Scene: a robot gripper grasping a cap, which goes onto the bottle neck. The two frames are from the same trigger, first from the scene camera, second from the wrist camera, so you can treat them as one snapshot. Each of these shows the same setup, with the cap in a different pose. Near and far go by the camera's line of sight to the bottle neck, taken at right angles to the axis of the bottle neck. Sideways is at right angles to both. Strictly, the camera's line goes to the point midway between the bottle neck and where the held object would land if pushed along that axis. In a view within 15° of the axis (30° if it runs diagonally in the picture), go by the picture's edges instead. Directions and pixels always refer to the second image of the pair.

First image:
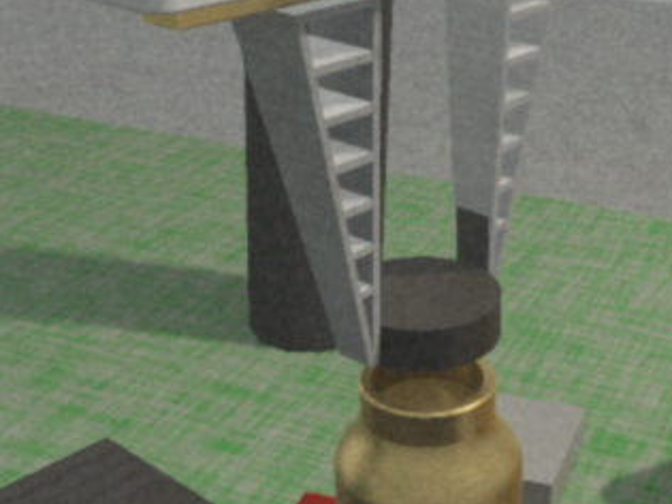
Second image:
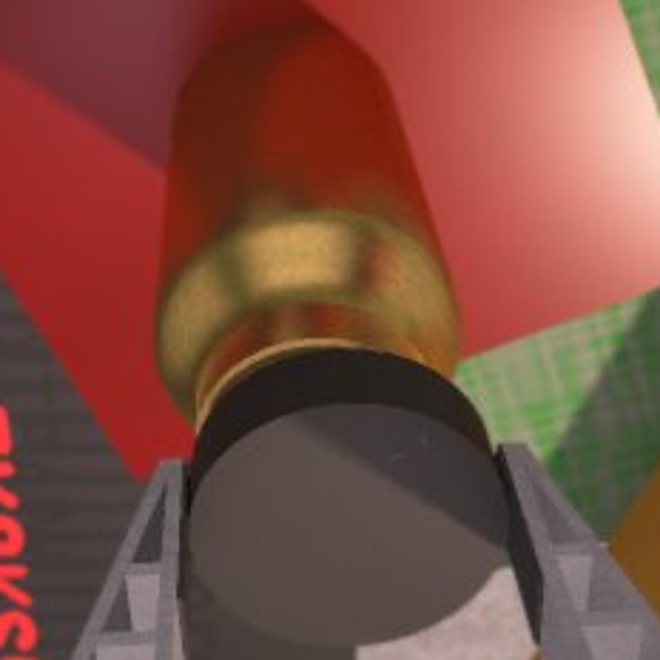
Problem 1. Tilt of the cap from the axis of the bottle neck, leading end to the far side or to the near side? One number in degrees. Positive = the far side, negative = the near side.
0

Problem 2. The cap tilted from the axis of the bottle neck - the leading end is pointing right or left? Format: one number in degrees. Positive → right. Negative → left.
0

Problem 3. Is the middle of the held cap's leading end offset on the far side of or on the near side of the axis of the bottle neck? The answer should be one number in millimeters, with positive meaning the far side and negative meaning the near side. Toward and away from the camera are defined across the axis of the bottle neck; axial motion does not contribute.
-4
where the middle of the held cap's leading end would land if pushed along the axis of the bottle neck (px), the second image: (334, 420)

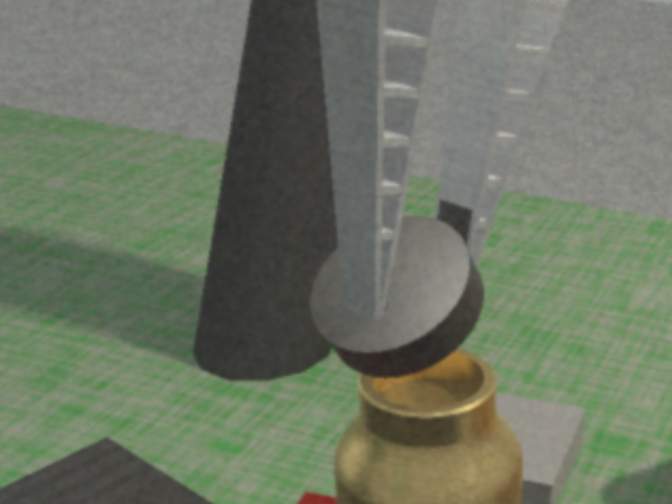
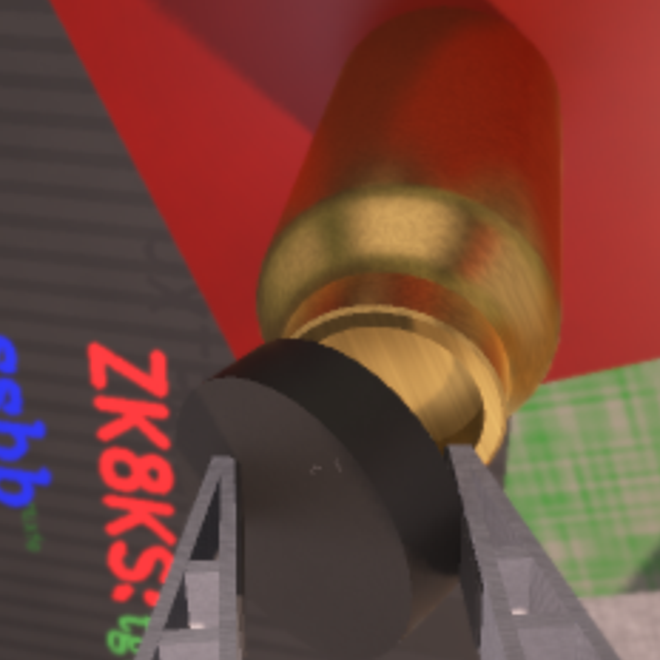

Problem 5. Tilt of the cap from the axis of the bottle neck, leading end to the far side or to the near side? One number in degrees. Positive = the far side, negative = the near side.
-6

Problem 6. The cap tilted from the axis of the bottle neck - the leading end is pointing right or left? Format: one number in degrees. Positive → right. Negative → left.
30

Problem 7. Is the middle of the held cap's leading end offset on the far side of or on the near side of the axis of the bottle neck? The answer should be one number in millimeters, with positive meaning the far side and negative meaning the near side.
-3
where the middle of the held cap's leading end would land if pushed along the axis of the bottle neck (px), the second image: (362, 386)

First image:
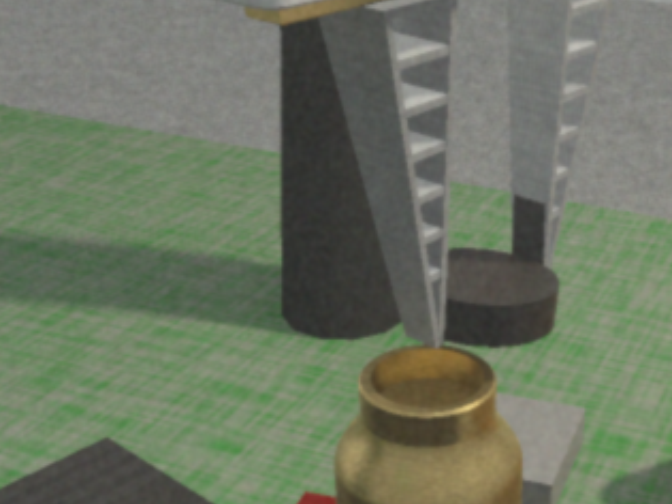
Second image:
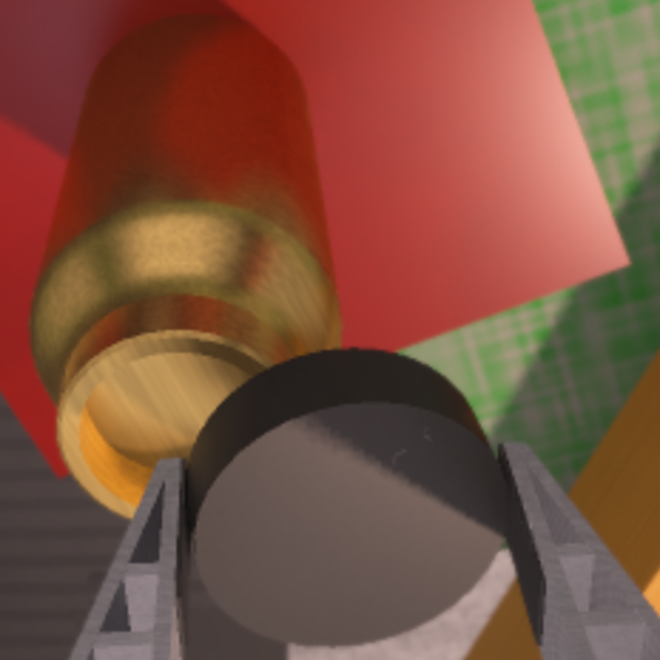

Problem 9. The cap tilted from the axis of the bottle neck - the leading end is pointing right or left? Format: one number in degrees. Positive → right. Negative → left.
-7

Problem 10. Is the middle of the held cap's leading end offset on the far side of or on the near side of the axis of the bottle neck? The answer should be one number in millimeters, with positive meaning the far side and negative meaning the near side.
-1
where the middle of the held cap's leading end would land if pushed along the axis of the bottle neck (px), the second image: (329, 428)

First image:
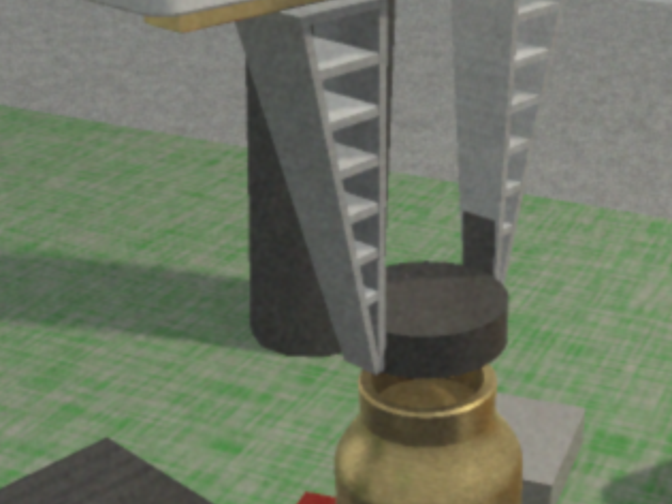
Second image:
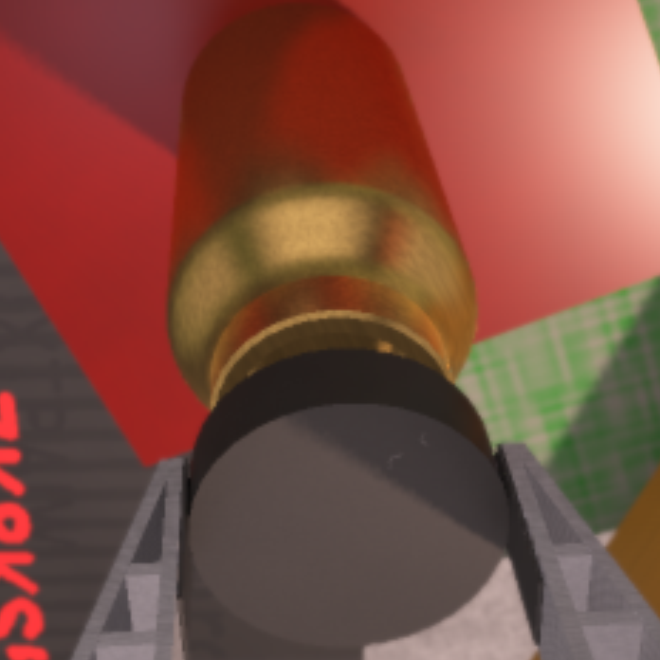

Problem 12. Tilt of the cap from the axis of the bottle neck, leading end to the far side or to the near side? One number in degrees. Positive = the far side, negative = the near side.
0

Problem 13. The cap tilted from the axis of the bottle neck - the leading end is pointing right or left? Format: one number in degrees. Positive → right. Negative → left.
0

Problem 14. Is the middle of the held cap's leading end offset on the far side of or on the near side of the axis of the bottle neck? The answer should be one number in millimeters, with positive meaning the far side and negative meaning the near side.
0
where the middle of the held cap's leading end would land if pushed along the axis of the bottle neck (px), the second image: (333, 417)

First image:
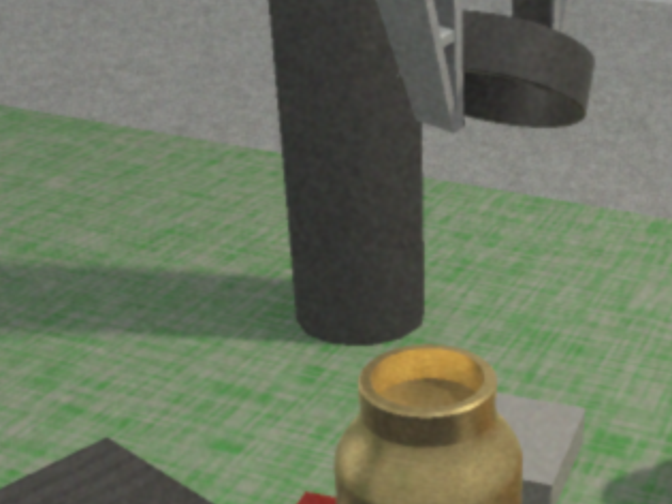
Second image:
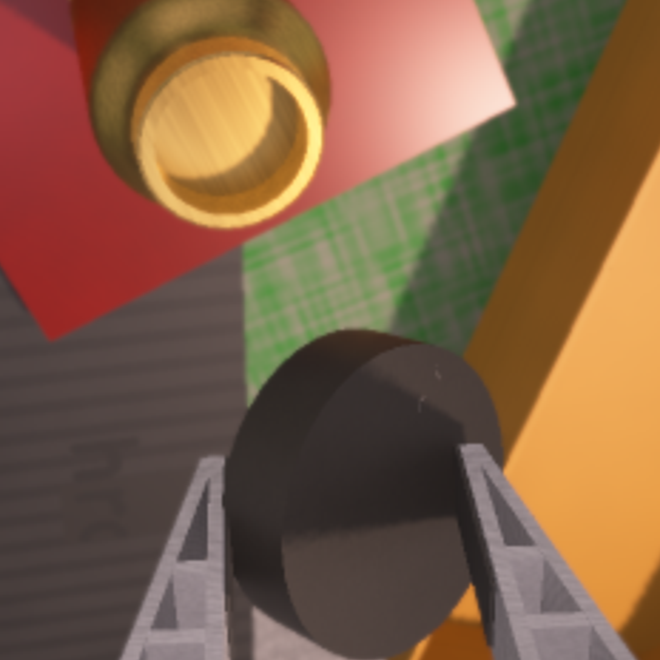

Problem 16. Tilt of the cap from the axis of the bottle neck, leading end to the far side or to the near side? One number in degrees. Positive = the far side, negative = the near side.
2

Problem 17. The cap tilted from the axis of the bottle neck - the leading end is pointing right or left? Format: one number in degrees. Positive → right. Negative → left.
-33

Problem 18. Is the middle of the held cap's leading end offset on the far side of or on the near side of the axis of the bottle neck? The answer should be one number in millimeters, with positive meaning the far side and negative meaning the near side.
19
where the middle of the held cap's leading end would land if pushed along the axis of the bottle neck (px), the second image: (239, 236)

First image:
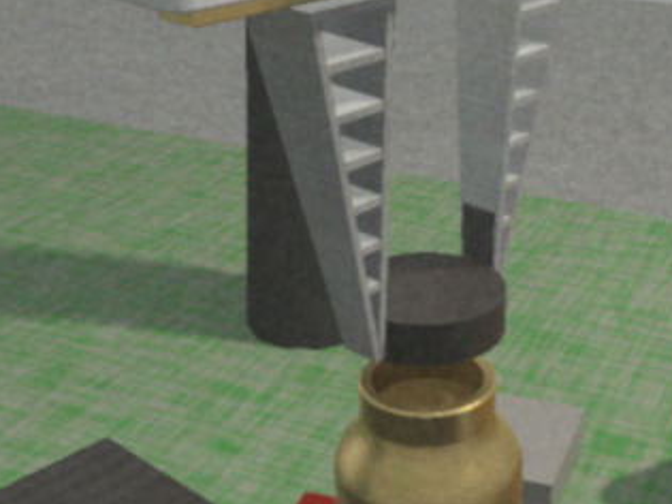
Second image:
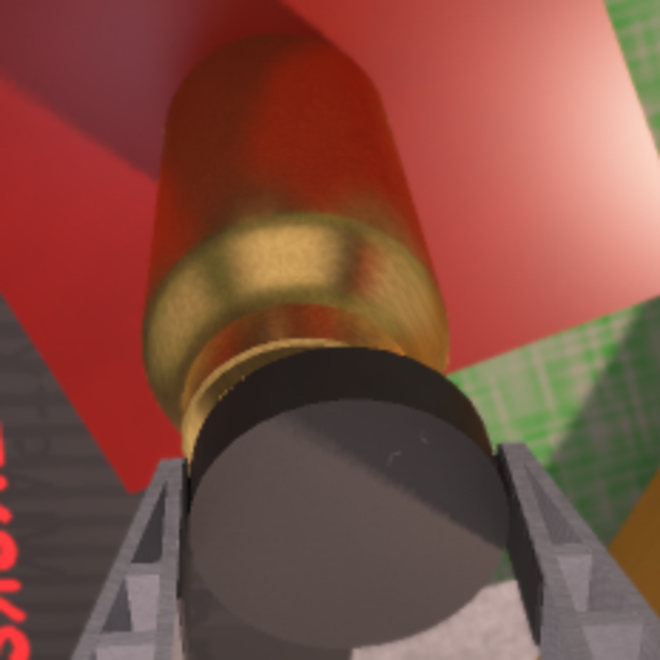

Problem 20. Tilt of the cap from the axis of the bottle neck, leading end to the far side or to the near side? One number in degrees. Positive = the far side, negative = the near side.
0

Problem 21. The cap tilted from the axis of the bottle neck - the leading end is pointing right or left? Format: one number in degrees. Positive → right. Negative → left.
0

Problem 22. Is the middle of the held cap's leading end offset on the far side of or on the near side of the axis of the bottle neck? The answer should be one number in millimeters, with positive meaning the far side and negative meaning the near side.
-4
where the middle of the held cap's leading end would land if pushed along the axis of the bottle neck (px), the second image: (334, 419)
